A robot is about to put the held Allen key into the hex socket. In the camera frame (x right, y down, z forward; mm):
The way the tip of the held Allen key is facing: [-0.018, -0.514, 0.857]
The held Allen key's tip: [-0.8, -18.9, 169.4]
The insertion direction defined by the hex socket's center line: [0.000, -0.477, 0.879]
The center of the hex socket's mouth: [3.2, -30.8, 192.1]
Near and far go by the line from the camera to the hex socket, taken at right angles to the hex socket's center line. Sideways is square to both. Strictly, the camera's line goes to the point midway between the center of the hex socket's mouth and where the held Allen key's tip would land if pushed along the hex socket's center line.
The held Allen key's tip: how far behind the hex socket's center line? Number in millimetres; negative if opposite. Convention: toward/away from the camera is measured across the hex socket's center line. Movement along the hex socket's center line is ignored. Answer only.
-0.5

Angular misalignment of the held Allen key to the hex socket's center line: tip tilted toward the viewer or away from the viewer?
Toward

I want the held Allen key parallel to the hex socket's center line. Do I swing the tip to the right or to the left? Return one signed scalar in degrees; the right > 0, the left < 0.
1.0

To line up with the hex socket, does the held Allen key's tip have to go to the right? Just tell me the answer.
Yes
